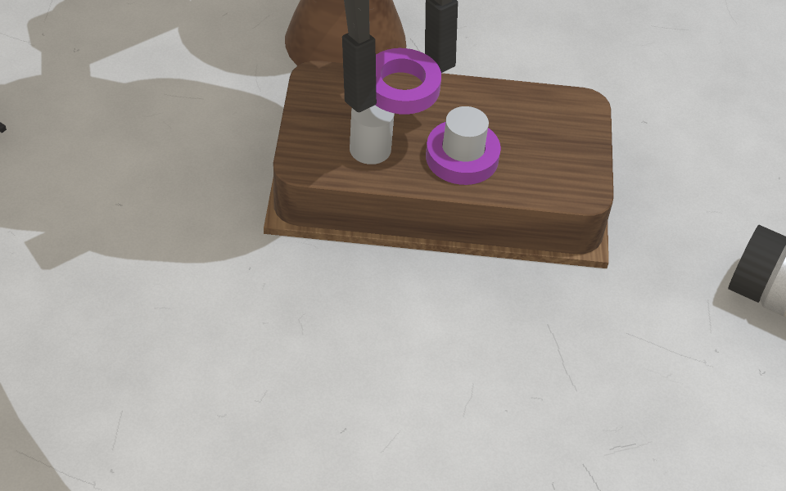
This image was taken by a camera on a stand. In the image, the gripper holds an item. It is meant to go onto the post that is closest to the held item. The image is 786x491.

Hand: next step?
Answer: Shift the item 10 mm left and 4 mm towards the camera. Then guide it straight on.
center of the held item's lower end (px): (401, 87)
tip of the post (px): (372, 111)
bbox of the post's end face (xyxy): [351, 96, 394, 127]
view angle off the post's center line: 45 deg
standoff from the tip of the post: 9 mm
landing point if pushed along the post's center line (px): (400, 105)
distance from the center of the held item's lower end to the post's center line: 11 mm
